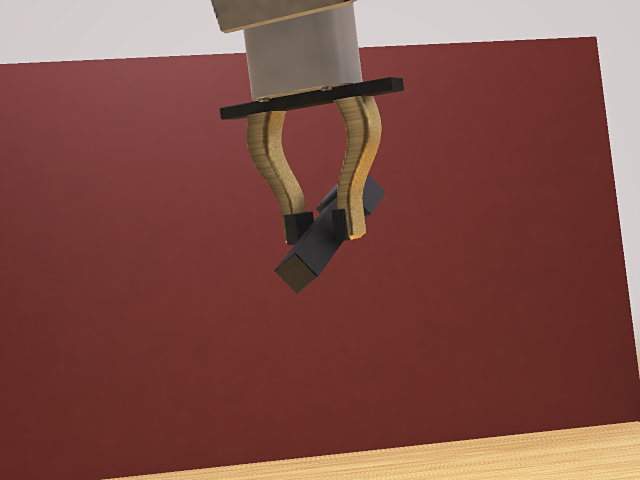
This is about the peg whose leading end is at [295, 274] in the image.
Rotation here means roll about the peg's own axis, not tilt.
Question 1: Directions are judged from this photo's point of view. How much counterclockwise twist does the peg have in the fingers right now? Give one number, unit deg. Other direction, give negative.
30.1

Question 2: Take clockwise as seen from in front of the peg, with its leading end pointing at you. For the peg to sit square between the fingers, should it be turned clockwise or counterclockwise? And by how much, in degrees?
30.1° clockwise
